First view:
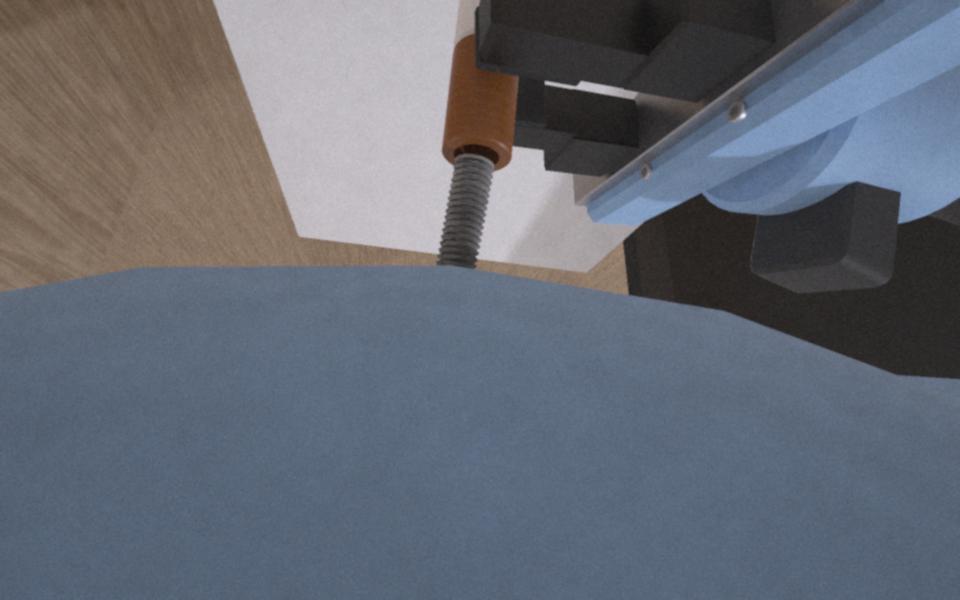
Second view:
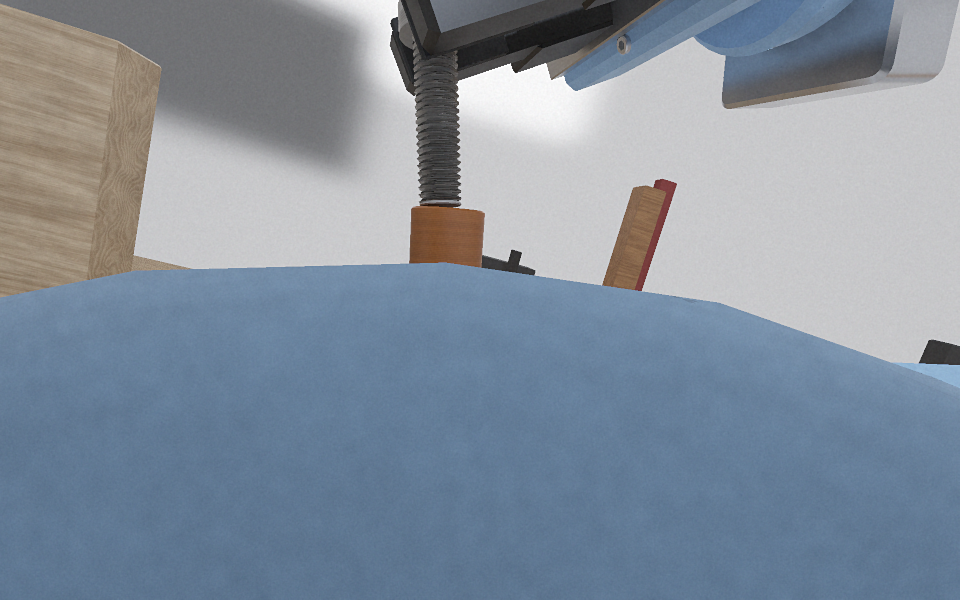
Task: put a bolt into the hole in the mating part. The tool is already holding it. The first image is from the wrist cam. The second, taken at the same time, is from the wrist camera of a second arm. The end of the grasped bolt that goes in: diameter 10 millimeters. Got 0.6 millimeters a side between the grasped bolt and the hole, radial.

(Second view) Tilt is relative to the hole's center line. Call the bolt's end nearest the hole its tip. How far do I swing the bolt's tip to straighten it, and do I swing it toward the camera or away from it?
3°, away from the camera
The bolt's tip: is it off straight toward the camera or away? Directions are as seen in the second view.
Toward, by 3°.
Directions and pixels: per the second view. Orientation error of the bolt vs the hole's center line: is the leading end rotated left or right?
Right
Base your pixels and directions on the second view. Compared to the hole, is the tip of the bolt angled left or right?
Right.
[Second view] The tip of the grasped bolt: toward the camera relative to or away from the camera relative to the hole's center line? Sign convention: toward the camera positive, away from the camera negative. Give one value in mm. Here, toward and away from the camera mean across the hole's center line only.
0.2
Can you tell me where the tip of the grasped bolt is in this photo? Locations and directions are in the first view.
x=474, y=162
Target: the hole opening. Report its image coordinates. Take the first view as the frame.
x=476, y=156
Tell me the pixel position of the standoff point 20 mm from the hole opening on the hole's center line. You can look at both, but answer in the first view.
x=468, y=236
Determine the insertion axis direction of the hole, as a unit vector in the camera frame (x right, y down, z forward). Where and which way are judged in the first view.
[0.09, -0.98, 0.17]
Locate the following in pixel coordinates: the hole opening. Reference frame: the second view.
x=448, y=209
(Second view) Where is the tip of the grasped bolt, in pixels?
x=440, y=206
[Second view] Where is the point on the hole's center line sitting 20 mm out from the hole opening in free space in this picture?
x=453, y=117
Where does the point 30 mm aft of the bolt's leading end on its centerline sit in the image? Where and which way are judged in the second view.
x=435, y=67
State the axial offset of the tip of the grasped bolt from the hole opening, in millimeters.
0.6 mm
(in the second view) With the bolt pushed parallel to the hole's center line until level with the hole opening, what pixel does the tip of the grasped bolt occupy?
x=440, y=208
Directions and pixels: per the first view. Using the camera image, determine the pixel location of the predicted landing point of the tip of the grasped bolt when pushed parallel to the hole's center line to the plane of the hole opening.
x=475, y=160
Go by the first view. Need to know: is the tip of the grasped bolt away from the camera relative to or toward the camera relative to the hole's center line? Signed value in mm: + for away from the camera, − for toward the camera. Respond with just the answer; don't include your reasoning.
1.8
